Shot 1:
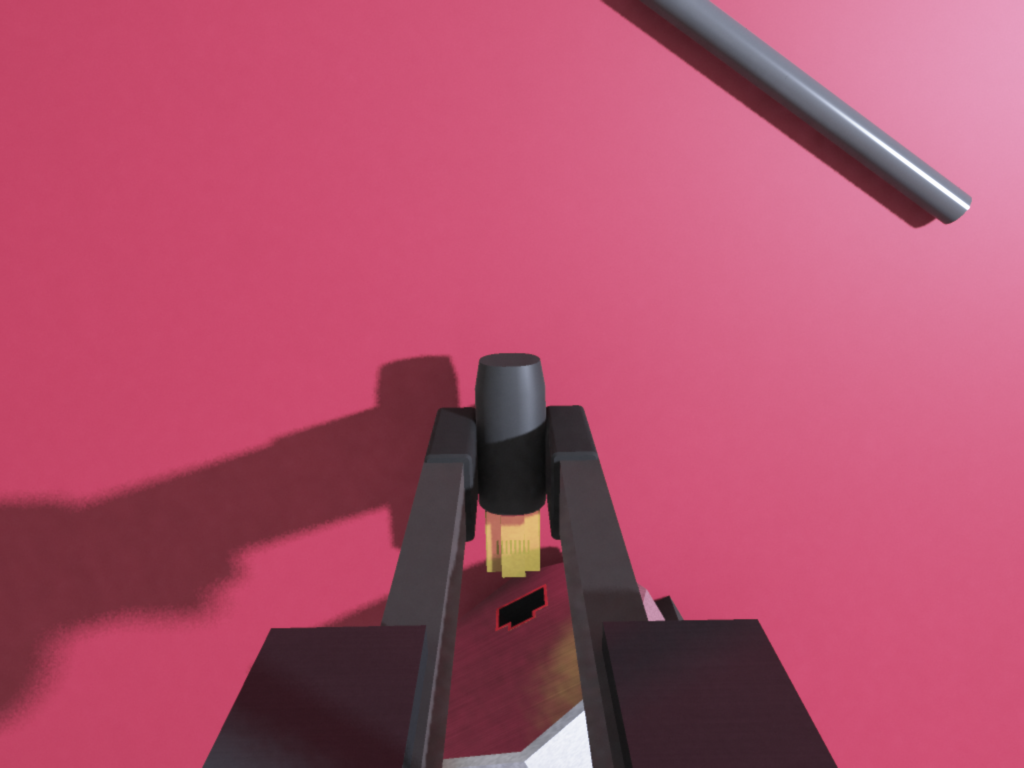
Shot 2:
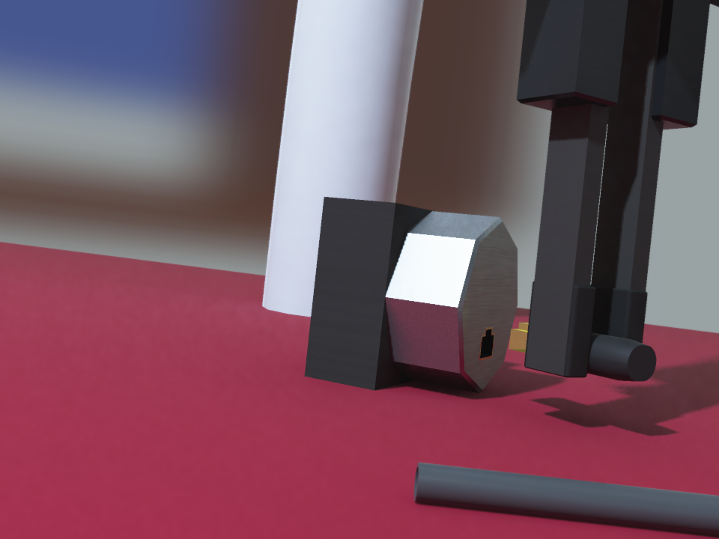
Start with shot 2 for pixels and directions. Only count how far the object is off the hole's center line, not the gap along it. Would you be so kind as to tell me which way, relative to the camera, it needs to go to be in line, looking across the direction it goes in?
Away from the camera
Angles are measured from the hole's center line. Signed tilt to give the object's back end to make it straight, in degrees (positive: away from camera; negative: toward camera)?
+29°
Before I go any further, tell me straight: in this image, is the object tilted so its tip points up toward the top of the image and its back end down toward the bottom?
Yes
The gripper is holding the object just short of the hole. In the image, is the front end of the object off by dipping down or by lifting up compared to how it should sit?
up
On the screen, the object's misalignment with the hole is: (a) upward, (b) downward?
(a) upward
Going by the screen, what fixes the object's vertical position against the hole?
Bring it lower
